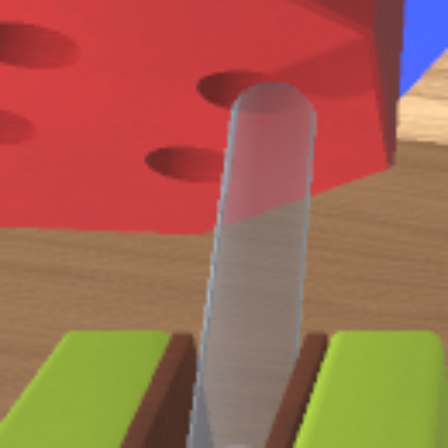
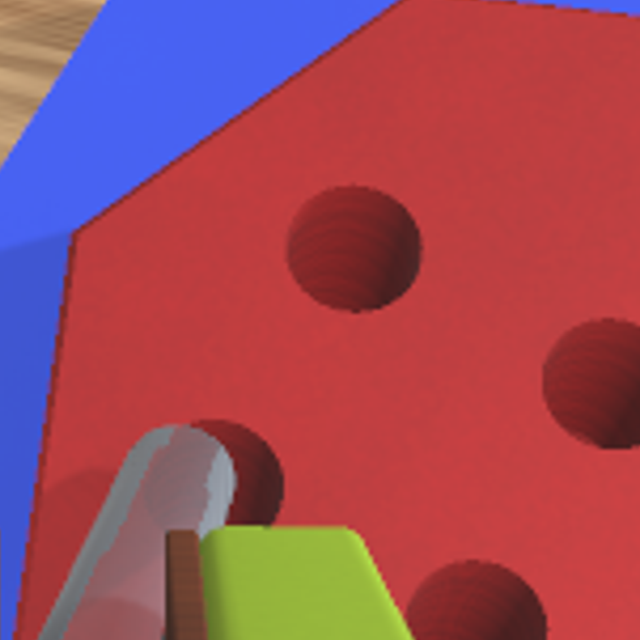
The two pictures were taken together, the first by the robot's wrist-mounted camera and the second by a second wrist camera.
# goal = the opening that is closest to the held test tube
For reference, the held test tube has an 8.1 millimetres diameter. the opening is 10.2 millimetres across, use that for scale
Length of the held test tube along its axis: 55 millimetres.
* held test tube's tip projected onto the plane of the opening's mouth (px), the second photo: (178,485)
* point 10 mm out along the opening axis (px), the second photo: (220,442)
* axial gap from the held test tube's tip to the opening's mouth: 2 mm
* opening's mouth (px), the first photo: (250,92)
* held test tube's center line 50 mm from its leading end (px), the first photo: (240,440)
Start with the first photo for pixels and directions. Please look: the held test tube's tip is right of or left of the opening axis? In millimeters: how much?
right, 2 mm
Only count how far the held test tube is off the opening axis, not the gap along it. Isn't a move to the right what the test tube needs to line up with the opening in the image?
No
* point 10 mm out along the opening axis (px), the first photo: (241,186)
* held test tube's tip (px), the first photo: (273,113)
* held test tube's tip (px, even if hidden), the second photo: (180,475)
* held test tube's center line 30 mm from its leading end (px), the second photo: (124,611)
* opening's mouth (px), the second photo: (213,486)
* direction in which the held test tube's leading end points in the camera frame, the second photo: [0.16, -0.29, 0.94]
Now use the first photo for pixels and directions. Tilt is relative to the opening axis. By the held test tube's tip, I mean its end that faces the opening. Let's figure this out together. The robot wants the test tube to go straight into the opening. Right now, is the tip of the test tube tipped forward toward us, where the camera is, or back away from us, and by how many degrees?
Back away from us, 35 degrees.
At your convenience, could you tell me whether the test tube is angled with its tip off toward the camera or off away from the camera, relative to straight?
Away
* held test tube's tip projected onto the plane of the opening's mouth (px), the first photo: (275,93)
